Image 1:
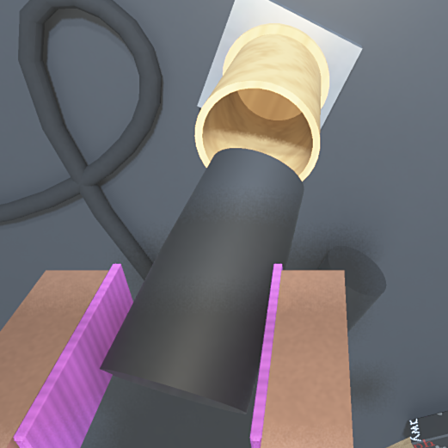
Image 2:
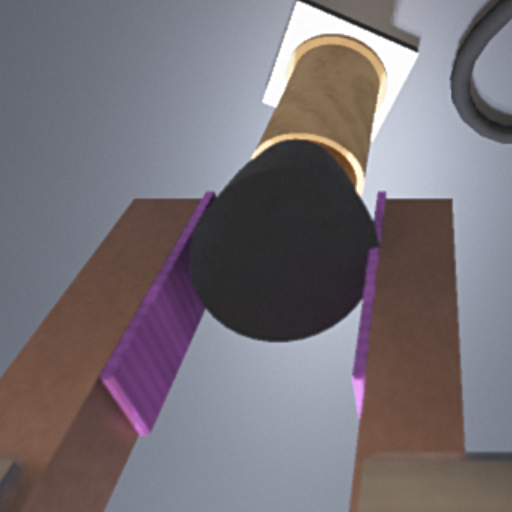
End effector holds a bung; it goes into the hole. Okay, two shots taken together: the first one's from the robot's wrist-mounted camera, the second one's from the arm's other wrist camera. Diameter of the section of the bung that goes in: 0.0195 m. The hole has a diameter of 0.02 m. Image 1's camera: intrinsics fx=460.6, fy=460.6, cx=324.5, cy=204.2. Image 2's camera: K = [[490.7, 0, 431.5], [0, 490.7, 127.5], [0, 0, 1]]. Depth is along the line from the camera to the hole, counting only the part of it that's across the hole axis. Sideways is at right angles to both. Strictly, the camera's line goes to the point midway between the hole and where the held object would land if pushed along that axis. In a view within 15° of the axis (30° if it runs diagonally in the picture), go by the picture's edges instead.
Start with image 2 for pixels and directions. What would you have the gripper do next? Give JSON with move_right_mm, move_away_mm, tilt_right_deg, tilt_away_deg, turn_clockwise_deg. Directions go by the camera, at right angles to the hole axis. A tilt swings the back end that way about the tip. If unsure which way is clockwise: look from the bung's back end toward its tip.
{"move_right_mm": 1.9, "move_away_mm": 3.7, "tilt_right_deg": -3, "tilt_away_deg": 32, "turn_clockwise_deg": 0}
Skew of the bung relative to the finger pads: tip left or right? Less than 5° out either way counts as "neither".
left
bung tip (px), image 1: (257, 178)
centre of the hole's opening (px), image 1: (257, 142)
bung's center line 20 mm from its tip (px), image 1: (216, 284)
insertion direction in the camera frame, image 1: [0.00, -0.53, 0.85]
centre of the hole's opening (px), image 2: (307, 178)
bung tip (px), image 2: (294, 183)
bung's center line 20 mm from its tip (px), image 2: (292, 215)
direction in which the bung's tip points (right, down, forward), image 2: [-0.25, -0.12, 0.96]
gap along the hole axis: 0.0060 m
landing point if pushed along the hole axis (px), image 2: (301, 162)
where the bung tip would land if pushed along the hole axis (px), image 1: (261, 162)
